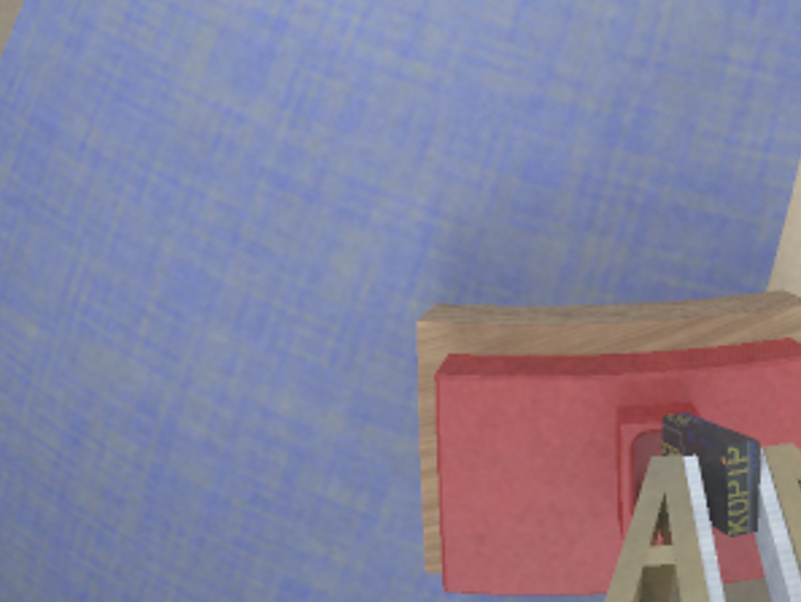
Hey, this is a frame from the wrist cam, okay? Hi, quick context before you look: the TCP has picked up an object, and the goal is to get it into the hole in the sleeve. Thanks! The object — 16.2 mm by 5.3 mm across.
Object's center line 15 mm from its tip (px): (714, 474)

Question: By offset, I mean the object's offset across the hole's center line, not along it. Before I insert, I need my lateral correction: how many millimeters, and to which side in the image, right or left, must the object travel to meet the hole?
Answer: 4.1 mm, left

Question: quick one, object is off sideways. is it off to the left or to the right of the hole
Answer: to the right
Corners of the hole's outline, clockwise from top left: (635, 435), (689, 431), (690, 526), (636, 531)
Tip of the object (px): (676, 454)
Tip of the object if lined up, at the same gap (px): (663, 485)
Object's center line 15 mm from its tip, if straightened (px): (690, 482)
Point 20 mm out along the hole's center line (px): (679, 524)

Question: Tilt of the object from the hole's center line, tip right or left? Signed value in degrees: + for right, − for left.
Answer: -15

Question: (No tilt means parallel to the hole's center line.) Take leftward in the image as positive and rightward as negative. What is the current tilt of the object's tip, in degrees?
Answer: 15°
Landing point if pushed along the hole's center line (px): (675, 452)

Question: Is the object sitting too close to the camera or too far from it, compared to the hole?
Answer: Too close

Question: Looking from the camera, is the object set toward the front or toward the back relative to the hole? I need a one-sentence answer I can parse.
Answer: It is set toward the front.
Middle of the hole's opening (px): (663, 482)
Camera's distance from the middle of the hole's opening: 15.4 cm
